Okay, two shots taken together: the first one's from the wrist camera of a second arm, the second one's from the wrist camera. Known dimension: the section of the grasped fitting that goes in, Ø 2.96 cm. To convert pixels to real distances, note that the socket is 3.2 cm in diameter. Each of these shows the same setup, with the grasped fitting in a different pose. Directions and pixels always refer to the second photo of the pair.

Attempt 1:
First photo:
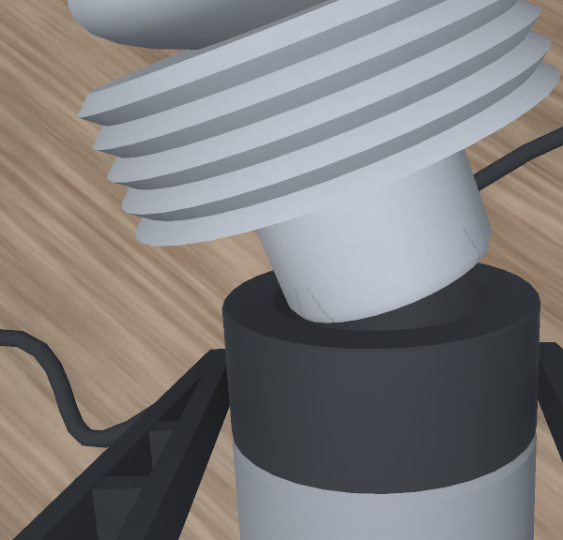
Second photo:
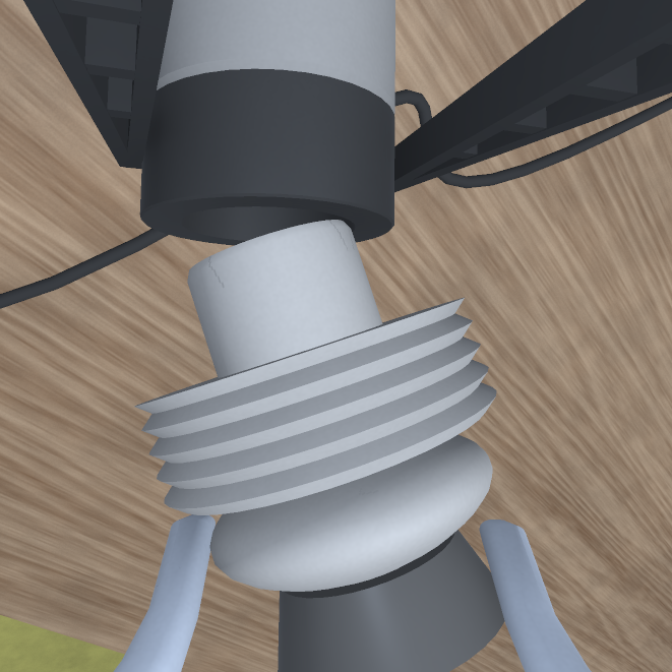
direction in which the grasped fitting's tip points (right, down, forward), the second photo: [-0.31, -0.95, 0.05]

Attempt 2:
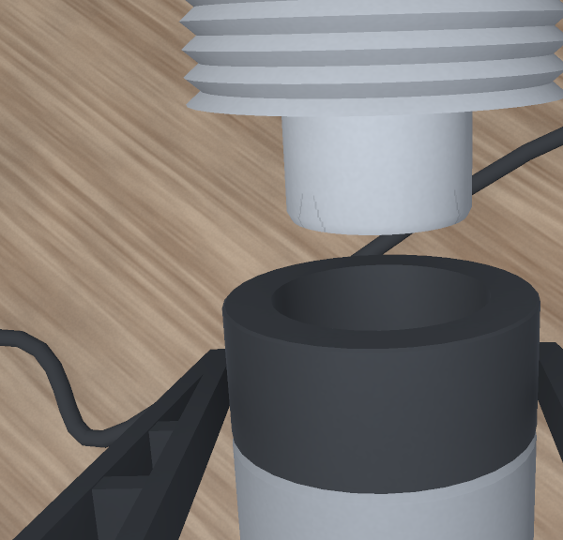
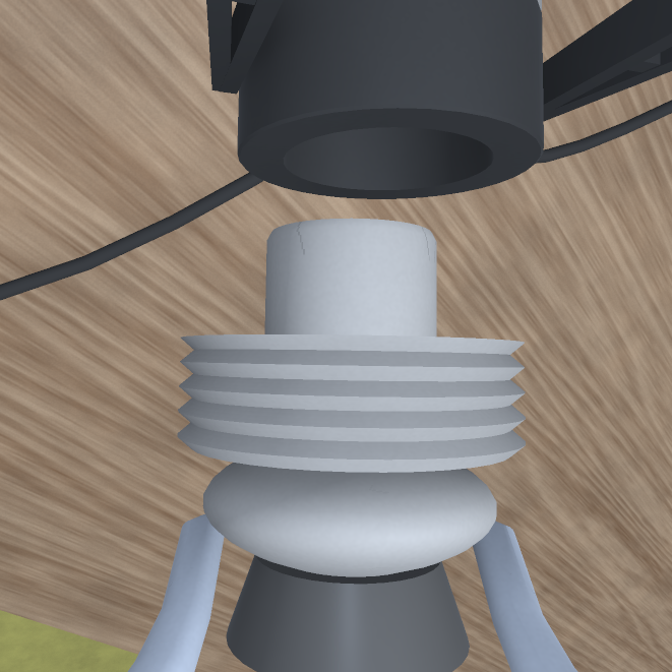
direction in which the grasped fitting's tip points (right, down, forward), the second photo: [0.02, -1.00, 0.09]

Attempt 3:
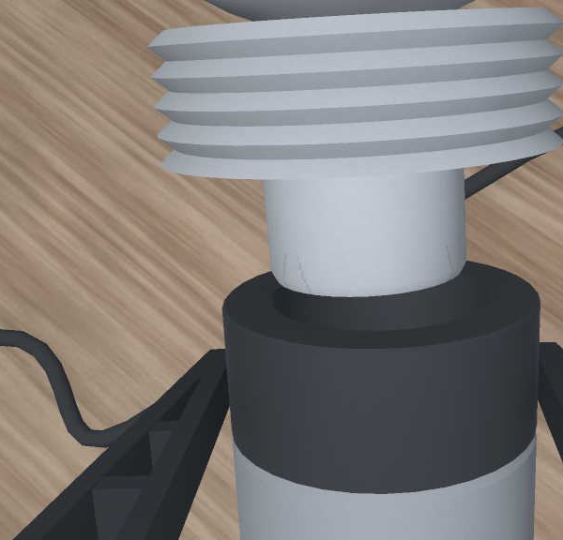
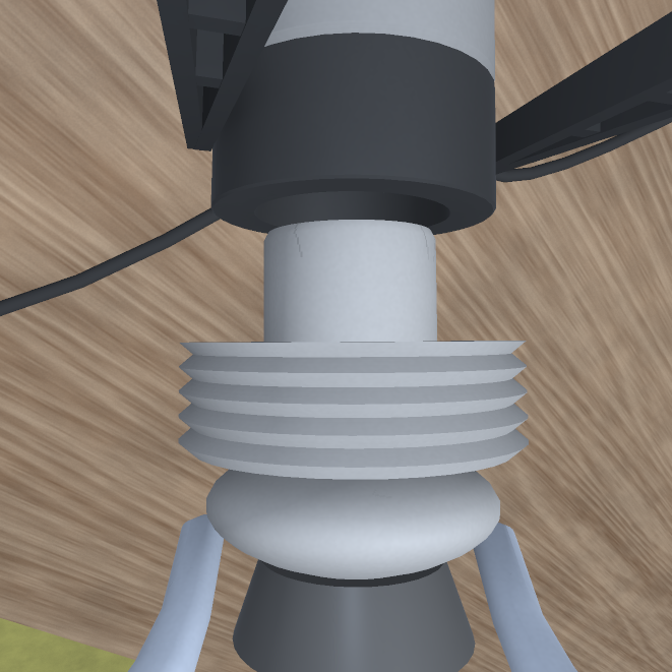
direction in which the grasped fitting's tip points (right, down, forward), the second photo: [-0.01, -1.00, 0.06]
